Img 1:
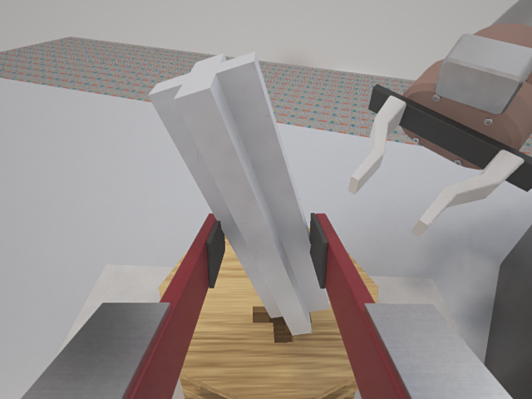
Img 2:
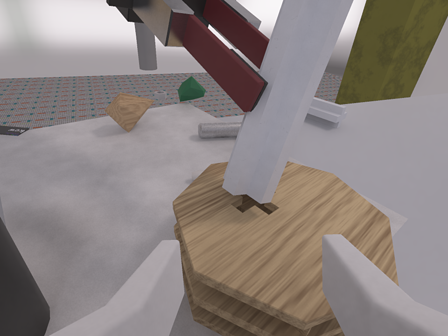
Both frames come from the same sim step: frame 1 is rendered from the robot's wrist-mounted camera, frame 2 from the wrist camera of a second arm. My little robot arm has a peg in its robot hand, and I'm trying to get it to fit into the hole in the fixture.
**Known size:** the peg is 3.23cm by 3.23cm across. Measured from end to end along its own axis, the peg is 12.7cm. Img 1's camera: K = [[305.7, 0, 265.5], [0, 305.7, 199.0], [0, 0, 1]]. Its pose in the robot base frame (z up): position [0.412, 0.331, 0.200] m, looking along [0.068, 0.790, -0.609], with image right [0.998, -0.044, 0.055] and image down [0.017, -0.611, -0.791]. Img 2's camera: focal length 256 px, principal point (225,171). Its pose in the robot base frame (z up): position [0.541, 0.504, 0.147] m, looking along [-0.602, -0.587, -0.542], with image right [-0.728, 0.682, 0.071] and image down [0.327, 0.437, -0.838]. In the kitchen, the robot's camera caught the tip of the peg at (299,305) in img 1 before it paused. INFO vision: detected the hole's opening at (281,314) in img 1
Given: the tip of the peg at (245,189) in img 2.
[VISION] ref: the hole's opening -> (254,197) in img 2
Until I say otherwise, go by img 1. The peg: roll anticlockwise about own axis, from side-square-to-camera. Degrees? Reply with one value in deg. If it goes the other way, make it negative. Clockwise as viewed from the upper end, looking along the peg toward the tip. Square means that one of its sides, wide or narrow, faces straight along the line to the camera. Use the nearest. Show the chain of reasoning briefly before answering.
Across its tip, its midline runs from (270,309) to (328,300)
Square to the camera, that would run from (271,317) to (326,293)
So it's rolled about 16° clockwise
Final answer: -16

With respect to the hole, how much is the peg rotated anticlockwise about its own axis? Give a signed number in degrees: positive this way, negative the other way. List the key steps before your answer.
Across its tip, its midline runs from (270,309) to (328,300)
Matched to the hole, that would run from (270,311) to (328,299)
So it's rolled about 3° clockwise
Final answer: -3

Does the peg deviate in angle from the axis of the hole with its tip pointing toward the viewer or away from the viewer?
away

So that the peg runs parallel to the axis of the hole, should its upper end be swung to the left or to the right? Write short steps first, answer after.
Tip at (299,305)
50 mm back along its center line: (274,245)
If it were straight, that would be at (313,239)
The difference has a component of 37.0 px to the left
At about 2.27 px/mm, that's 37.0 / 2.27 = 16.3 mm
Its upper end leans asin(16.3 / 50) = 19° that way, so its tip points to the right
Final answer: right

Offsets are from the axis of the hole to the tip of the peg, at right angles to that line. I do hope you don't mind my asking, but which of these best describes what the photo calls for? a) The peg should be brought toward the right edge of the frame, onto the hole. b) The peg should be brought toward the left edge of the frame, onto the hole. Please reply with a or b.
b

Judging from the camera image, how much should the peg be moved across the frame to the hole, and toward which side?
8.6 mm toward the left
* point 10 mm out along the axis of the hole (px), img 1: (283,303)
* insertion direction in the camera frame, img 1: [-0.06, 0.79, 0.61]
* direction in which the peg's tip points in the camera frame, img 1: [0.29, 0.74, 0.61]
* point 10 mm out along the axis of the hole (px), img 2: (256,185)
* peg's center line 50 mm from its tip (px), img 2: (275,109)
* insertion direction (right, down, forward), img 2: [-0.07, 0.84, 0.54]
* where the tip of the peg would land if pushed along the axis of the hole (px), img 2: (243,202)
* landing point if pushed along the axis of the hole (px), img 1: (297,315)
